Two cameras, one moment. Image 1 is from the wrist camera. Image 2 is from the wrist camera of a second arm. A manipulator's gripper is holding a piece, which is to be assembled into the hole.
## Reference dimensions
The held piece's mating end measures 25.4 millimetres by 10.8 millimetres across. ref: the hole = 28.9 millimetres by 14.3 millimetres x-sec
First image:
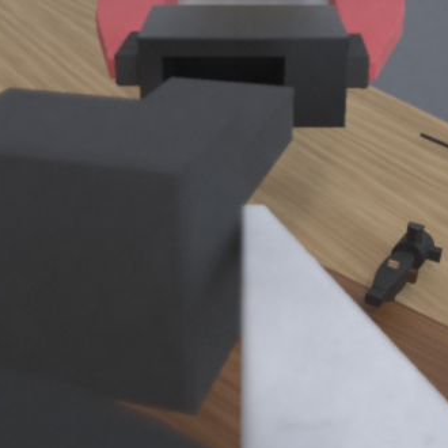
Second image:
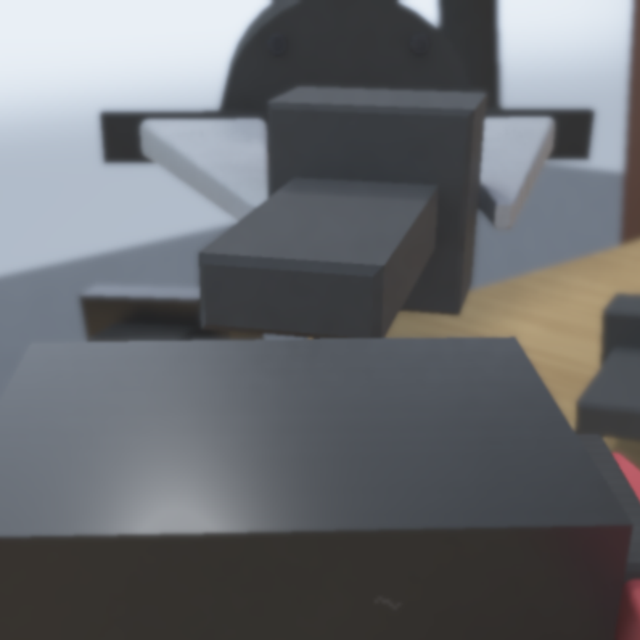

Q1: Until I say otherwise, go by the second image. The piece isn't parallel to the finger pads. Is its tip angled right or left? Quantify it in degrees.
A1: Left, 16°
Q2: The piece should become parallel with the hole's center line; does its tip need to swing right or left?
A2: Right
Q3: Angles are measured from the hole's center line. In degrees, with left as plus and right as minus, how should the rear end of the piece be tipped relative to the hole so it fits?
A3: +16°
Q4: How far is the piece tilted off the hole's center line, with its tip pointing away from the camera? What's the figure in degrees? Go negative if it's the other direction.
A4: -2
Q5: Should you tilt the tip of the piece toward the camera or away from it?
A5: away
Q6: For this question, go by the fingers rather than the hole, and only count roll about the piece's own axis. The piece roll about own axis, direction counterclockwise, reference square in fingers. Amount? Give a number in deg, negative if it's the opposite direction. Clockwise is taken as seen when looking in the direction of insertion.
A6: 0
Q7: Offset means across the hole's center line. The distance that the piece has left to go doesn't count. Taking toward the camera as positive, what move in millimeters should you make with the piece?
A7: -5.2 mm
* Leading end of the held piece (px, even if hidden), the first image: x=233, y=106
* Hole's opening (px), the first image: x=223, y=85
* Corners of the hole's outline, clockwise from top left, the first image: x=161, y=56, x=285, y=56, x=284, y=114, x=163, y=114
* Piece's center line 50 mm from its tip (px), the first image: x=136, y=203
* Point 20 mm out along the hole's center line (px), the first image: x=221, y=111
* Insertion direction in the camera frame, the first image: [0.00, -0.38, 0.92]
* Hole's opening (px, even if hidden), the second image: x=319, y=439
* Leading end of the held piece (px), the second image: x=286, y=301
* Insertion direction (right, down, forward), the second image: [0.04, 0.47, -0.88]
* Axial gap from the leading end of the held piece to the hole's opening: 3.23 cm
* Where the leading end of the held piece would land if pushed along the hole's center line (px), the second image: x=293, y=397
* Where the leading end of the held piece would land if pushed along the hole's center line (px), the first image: x=235, y=65
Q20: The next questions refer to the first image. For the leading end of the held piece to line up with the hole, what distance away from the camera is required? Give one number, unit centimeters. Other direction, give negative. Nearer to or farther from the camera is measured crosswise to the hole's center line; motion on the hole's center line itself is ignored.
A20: 0.51
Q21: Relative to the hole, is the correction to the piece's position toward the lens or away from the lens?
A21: Away from the lens
